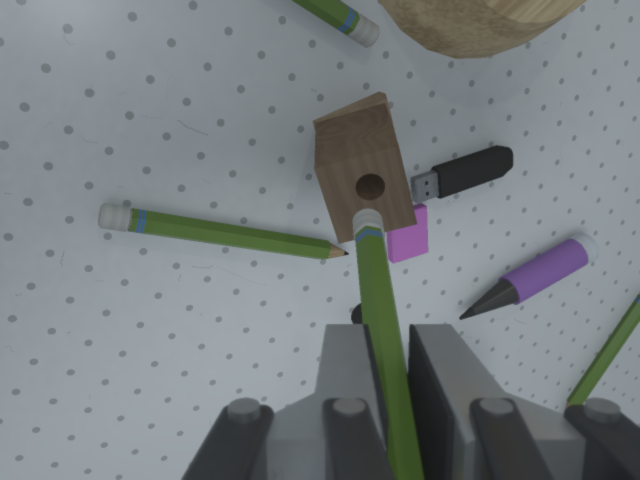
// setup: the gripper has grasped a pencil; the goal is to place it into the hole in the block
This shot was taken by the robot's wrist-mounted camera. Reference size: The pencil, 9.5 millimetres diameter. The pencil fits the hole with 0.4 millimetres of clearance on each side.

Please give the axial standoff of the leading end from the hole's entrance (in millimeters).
17.1 mm
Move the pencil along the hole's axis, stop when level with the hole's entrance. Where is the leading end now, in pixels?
(363, 195)
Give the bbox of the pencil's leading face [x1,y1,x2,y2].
[355, 209, 378, 229]
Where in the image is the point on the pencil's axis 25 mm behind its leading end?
(373, 265)
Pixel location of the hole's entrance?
(370, 187)
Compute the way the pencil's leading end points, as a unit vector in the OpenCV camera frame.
[0.00, -0.54, 0.84]
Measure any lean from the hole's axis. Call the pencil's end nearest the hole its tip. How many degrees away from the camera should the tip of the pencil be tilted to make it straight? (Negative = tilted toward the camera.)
2°
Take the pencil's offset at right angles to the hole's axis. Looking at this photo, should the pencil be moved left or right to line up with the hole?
It should be moved right.
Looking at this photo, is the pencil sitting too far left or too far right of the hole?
It's sitting too far left.
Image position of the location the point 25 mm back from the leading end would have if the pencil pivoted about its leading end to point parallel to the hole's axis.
(373, 263)
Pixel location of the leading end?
(367, 220)
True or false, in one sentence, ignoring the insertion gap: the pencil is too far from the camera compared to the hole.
True, it is too far from the camera.
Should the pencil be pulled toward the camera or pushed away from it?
pulled
